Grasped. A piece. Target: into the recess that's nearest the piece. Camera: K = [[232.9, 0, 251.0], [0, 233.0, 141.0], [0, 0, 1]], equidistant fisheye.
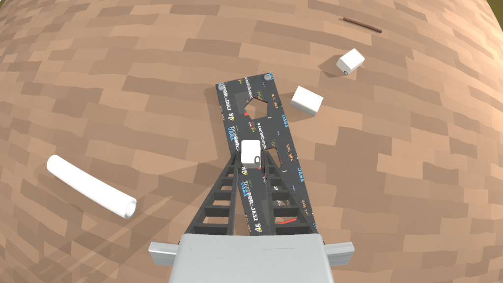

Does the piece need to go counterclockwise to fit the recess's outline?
Yes
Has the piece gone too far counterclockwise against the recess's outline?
No
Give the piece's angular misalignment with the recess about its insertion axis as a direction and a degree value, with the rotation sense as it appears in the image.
clockwise 14 deg
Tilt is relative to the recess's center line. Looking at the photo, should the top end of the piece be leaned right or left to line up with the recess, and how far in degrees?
Right, 3°
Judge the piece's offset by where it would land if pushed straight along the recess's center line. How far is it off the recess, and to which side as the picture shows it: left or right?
16 mm to the left
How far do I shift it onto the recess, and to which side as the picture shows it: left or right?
16 mm to the right
